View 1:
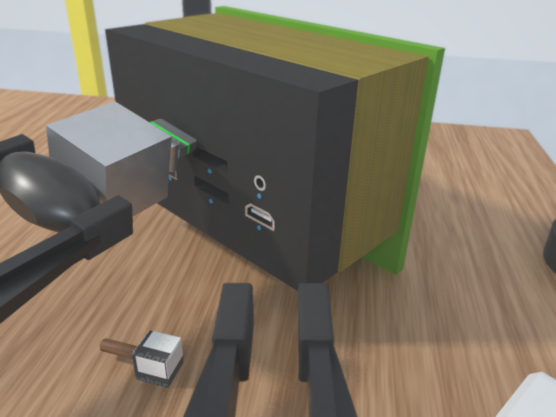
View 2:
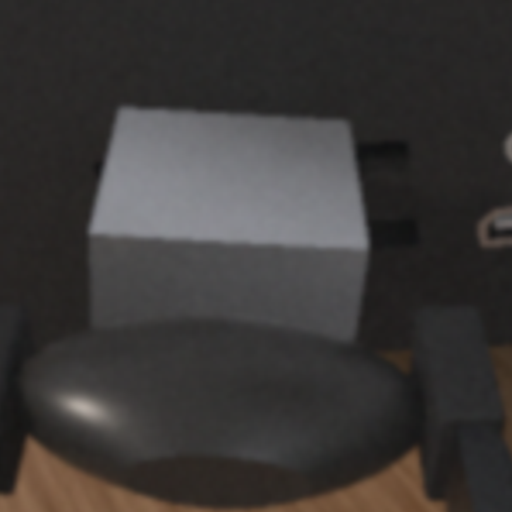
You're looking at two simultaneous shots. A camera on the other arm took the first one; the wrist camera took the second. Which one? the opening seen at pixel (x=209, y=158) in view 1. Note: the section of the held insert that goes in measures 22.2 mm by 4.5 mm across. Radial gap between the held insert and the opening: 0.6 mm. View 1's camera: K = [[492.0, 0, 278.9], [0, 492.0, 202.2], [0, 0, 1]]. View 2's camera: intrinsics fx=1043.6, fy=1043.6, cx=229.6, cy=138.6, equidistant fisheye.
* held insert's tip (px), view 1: (178, 133)
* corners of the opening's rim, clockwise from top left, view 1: (191, 144), (227, 161), (228, 174), (192, 156)
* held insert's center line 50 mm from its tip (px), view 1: (78, 178)
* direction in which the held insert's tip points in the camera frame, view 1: [0.57, -0.42, 0.71]
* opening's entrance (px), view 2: (338, 160)
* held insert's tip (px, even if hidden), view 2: (231, 135)
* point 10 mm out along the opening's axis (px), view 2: (333, 192)
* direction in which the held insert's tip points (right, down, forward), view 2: [0.02, -0.49, 0.87]
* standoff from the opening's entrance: 4 mm
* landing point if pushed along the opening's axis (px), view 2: (235, 125)
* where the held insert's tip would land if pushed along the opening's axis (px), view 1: (185, 131)
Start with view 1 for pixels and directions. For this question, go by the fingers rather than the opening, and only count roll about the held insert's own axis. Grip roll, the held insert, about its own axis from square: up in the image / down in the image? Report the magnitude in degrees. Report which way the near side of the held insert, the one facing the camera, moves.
down, 4°
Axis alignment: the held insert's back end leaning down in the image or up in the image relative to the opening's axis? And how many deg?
down, 6°
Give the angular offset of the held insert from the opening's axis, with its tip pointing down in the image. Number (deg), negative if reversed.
-6
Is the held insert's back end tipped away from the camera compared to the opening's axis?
no
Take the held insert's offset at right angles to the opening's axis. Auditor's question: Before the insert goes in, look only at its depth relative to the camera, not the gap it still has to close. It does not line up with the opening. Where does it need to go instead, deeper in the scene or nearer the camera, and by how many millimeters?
Nearer the camera, 10 mm
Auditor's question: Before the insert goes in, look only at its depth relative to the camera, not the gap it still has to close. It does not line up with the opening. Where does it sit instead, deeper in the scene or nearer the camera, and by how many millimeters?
Deeper in the scene, 10 mm
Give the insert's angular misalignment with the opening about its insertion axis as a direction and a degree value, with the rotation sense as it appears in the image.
clockwise 13 deg
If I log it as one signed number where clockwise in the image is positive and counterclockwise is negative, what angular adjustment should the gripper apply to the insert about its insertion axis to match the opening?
-13°
